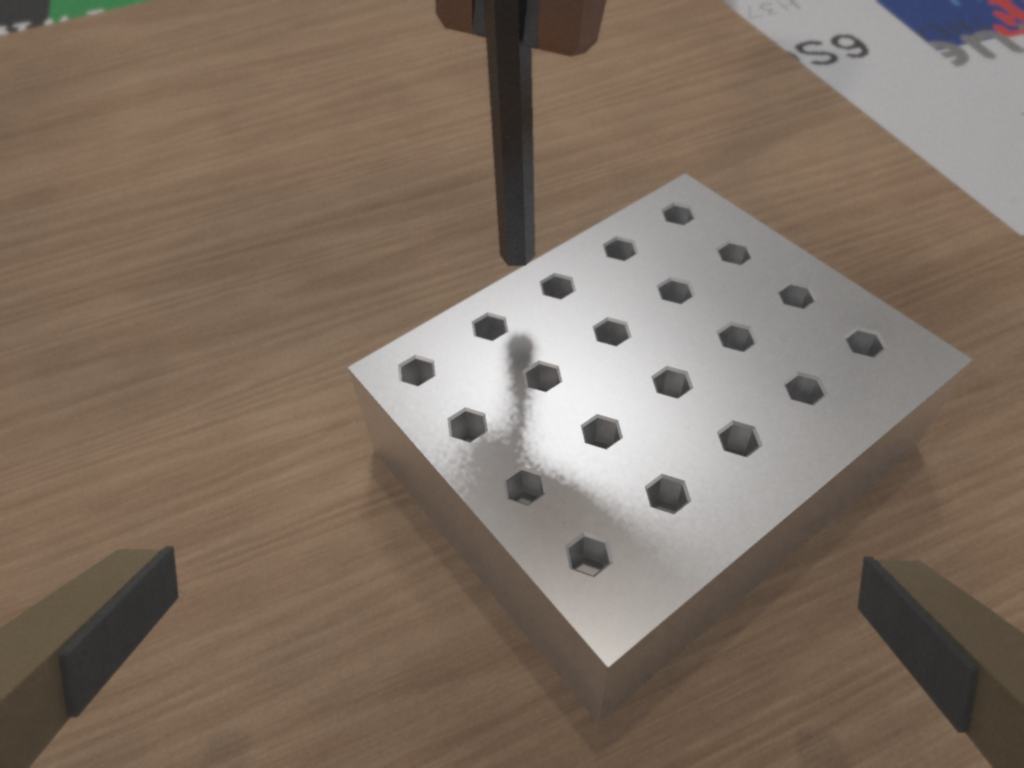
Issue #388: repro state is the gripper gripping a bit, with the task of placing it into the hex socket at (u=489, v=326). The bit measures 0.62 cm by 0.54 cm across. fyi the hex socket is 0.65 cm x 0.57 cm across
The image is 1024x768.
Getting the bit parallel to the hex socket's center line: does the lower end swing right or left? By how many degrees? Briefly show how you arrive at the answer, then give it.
Lower end at [517, 256]
30 mm back along its center line: [511, 103]
If it were straight, that would be at [511, 103]
The difference has a component of 0.0 px right
At about 6.84 px/mm, that's 0.0 / 6.84 = 0.0 mm
Its top leans asin(0.0 / 30) = 0° that way
Final answer: 0°

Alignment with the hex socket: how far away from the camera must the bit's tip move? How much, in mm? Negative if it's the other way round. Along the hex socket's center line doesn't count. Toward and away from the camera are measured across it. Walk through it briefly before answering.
Lower end at [517, 256], hex socket at [489, 326]
Gap along the axis ≈ 13.5 mm
Pushed straight in, it lands at [519, 310]
Its miss has a component of 14.7 px farther from the camera
Scale that way ≈ 3.91 px/mm
Offset = 14.7 / 3.91 = 3.8 mm
Final answer: -3.8

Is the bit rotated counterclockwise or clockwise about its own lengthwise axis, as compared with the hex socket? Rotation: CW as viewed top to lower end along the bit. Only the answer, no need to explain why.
counterclockwise
